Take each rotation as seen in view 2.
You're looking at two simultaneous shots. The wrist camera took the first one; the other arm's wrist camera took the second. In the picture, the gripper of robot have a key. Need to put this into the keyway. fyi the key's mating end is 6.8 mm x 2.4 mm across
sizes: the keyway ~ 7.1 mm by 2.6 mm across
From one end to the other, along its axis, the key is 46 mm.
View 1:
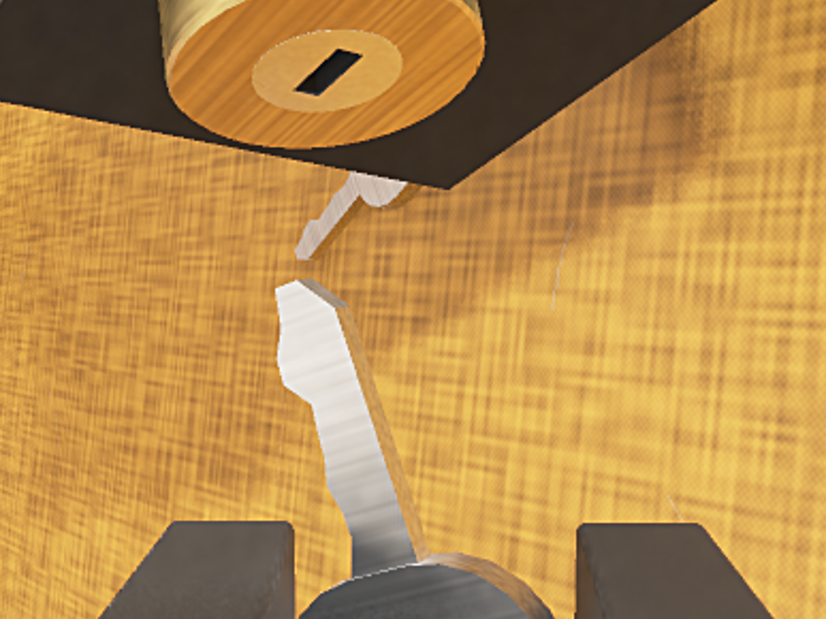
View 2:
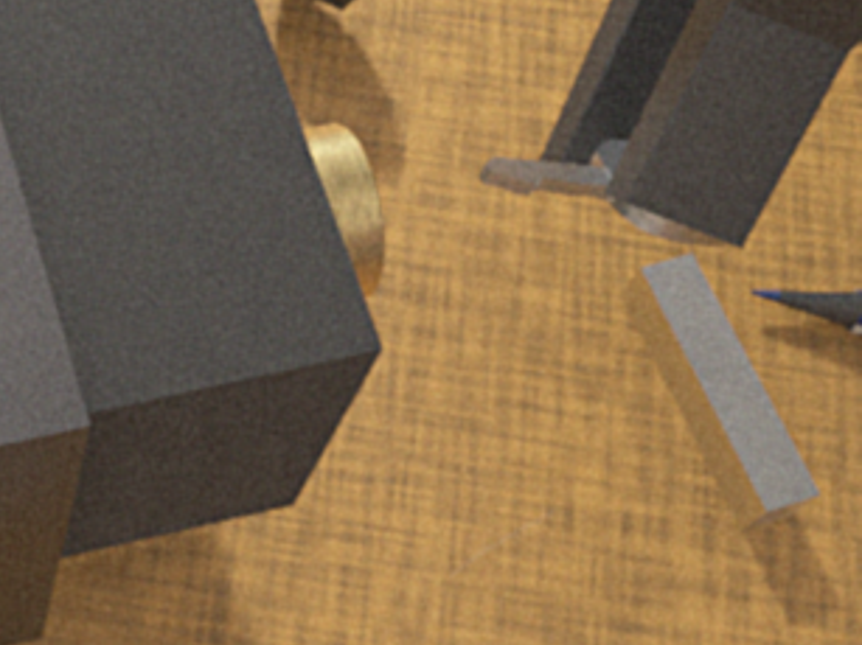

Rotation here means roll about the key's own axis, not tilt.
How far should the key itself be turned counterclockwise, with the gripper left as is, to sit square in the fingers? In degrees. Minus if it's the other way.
25

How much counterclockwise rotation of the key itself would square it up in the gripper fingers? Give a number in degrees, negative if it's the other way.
25

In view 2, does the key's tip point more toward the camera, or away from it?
Toward
